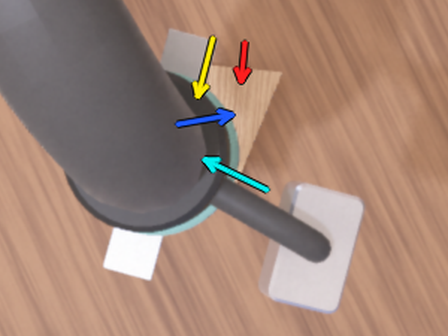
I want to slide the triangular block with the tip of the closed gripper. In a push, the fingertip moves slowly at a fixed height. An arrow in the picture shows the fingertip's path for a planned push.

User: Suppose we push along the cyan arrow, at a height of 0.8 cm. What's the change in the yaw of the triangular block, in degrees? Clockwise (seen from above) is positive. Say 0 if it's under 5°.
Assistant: 30
